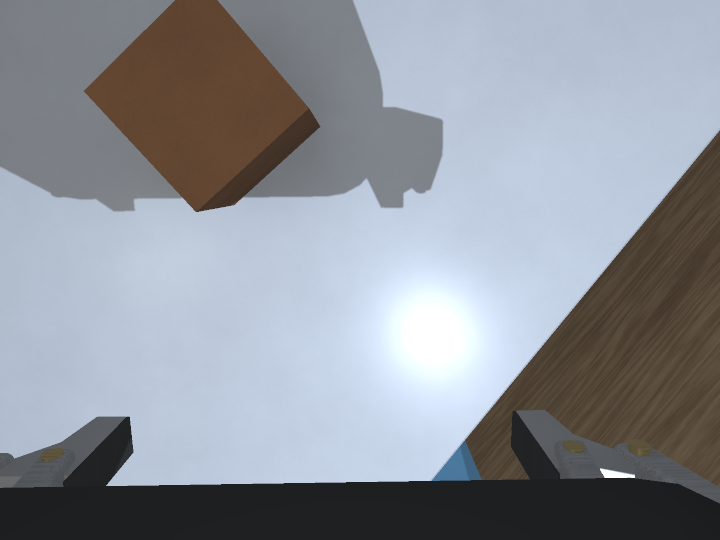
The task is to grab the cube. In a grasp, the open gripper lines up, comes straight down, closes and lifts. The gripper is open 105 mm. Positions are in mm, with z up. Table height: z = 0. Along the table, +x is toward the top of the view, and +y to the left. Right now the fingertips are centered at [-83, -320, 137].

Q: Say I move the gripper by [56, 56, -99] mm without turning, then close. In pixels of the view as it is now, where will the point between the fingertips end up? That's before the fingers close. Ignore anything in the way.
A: [214, 209]

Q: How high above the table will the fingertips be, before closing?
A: 38 mm

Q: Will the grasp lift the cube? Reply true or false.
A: false

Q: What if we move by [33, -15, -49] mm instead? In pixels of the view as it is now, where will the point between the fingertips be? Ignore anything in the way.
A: [370, 280]

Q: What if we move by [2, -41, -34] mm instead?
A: [446, 374]

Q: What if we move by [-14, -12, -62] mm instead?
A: [361, 384]

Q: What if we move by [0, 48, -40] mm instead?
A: [197, 374]

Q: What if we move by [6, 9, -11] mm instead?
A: [292, 394]

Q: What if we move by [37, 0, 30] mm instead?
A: [309, 336]

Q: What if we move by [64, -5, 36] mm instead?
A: [332, 204]
